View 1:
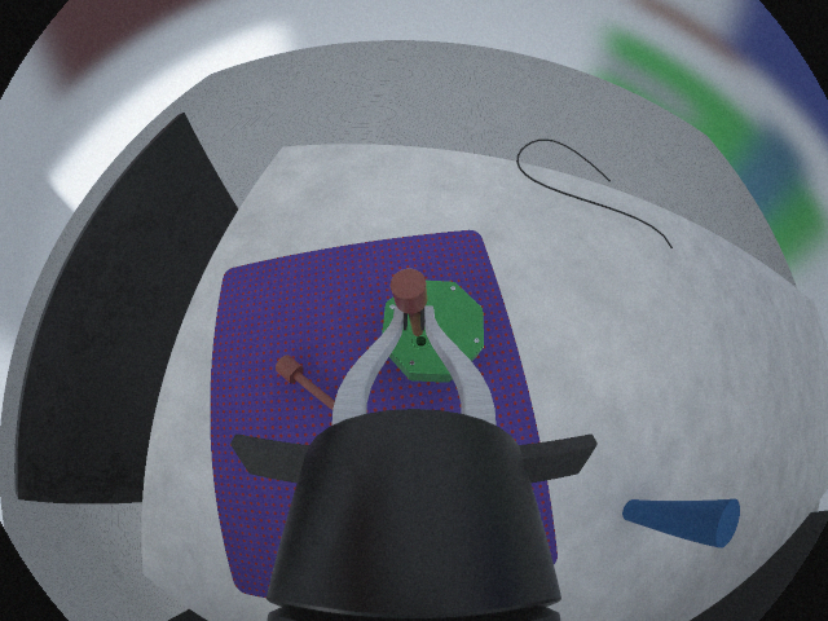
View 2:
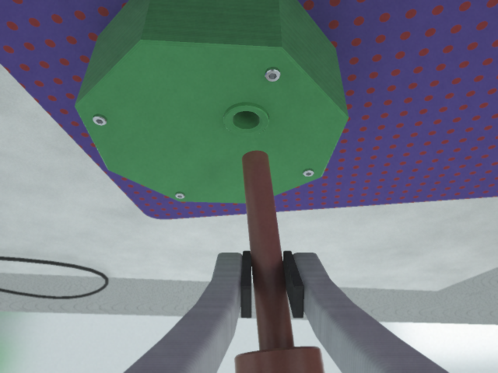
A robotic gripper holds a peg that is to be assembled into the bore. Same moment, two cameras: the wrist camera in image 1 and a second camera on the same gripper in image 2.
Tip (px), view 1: (417, 331)
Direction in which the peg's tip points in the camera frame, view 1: [0.09, 0.43, 0.90]
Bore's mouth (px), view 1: (421, 340)
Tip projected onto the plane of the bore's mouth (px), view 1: (417, 336)
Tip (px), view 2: (255, 158)
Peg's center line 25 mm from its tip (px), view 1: (415, 318)
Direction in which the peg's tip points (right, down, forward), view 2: [-0.09, -0.86, 0.50]
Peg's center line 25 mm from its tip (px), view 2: (263, 233)
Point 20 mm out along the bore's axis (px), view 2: (245, 176)

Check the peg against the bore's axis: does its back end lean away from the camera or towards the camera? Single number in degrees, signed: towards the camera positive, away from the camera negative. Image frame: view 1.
0
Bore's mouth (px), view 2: (246, 122)

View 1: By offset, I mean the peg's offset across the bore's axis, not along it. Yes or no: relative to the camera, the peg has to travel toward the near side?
Yes
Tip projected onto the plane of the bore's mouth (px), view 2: (254, 130)

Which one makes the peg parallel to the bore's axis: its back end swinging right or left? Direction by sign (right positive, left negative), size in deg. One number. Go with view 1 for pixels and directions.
5

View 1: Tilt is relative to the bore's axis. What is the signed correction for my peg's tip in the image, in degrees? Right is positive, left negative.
-5°

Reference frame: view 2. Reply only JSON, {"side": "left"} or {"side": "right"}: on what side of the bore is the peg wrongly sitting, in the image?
{"side": "right"}

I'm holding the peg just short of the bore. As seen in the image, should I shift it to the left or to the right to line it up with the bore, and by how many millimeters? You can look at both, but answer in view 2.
To the left, 2.7 mm

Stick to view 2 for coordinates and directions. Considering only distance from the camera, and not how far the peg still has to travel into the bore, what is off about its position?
It is too far from the camera
